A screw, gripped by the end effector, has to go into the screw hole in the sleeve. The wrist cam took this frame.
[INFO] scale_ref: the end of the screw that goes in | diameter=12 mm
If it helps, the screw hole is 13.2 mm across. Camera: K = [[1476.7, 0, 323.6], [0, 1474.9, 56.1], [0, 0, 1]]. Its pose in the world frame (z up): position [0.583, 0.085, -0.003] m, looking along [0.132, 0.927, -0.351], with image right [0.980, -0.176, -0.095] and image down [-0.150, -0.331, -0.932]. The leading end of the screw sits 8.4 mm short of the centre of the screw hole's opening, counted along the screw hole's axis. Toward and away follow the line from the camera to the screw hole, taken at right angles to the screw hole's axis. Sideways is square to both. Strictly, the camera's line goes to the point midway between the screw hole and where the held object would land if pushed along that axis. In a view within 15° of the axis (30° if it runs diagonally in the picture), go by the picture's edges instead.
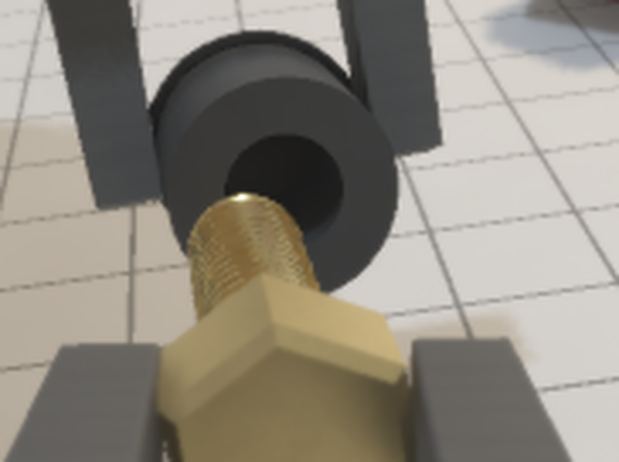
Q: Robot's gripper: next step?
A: Swing the screw's back end 2.8° right and 3.9° toward the camera, pivoting on its tip. Shift the screw 6.3 mm right and 1.1 mm toward the camera. Then guide it straight in.

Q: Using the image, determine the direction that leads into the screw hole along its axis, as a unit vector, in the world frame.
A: [0.00, 0.98, -0.19]

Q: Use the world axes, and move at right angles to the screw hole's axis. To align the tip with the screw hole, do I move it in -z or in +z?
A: +z

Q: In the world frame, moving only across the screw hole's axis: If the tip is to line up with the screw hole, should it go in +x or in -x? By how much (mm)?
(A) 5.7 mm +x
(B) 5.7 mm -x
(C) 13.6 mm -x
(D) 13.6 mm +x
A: A

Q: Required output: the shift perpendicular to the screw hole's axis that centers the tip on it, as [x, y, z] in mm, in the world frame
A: [5.7, 0.5, 2.7]

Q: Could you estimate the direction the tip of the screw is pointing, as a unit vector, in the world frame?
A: [0.03, 0.99, -0.11]

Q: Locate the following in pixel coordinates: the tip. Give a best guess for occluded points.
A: [244, 246]

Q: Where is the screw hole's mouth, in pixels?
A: [284, 192]

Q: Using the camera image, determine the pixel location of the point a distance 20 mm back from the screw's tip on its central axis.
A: [262, 324]

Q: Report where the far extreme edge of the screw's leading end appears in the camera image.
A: [265, 292]

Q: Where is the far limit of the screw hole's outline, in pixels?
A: [307, 244]

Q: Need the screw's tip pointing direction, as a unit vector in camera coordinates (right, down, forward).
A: [-0.14, -0.23, 0.96]

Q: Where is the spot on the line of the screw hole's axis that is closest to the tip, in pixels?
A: [294, 211]

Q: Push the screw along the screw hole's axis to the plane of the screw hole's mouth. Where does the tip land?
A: [236, 225]

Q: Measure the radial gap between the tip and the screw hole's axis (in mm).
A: 6.4
